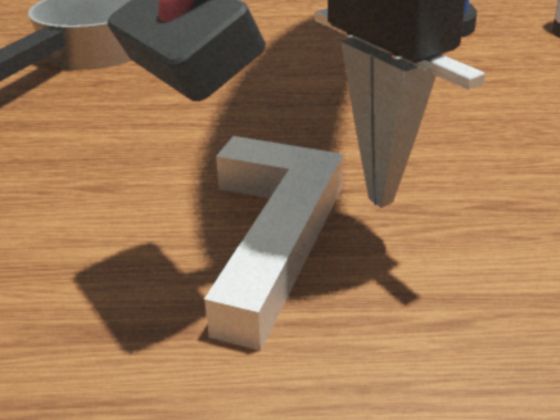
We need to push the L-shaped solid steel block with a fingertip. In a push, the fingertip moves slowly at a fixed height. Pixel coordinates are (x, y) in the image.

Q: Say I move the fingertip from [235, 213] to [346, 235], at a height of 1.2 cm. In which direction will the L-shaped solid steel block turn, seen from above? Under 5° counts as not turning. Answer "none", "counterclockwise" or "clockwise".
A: counterclockwise
